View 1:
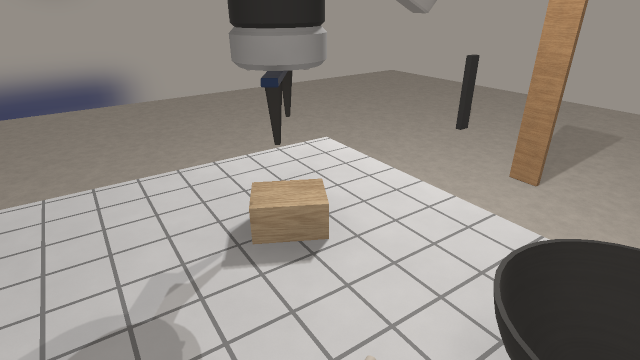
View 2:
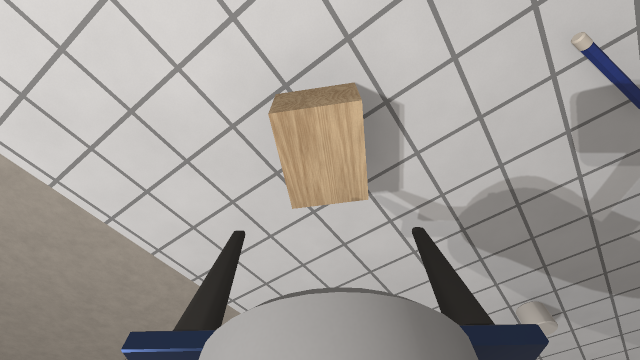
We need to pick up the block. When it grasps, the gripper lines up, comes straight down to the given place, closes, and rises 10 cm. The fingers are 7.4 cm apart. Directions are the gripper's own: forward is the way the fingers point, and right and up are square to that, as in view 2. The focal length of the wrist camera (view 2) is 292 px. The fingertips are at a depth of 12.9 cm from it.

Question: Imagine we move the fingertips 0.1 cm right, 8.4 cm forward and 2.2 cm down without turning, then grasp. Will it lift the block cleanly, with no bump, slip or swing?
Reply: Yes
